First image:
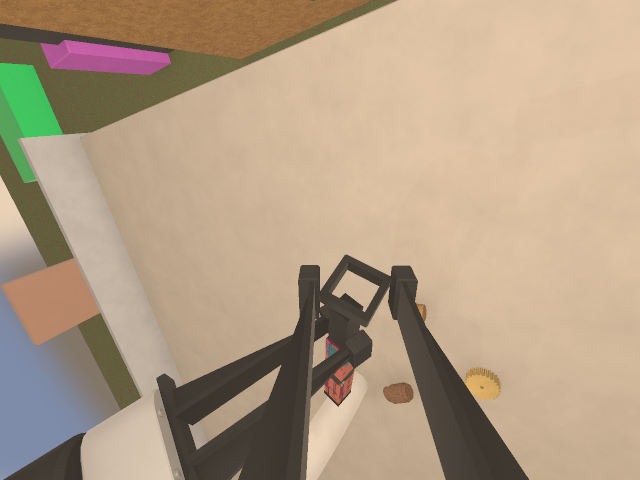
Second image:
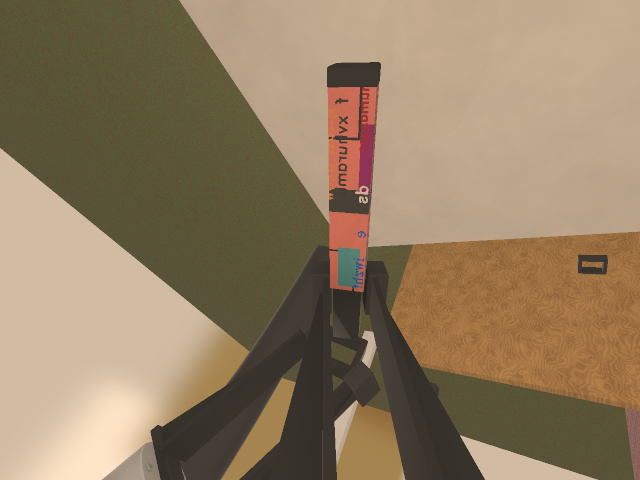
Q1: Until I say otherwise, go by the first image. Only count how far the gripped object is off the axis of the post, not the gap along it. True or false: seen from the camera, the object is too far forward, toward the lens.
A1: True
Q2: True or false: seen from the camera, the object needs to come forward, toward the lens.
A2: False
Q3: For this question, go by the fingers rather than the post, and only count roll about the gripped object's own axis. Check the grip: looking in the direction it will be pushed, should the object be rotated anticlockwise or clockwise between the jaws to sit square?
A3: It should be rotated anticlockwise between the jaws.
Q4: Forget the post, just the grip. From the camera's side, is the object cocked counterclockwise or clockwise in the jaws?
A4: clockwise
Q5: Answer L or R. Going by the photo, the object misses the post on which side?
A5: R
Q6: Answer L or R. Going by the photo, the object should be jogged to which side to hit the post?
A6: L
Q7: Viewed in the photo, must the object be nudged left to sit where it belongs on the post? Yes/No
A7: Yes
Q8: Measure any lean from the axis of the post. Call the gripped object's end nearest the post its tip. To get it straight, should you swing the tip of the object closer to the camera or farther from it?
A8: closer
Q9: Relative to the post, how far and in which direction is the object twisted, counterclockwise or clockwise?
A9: It's twisted 12° counterclockwise.
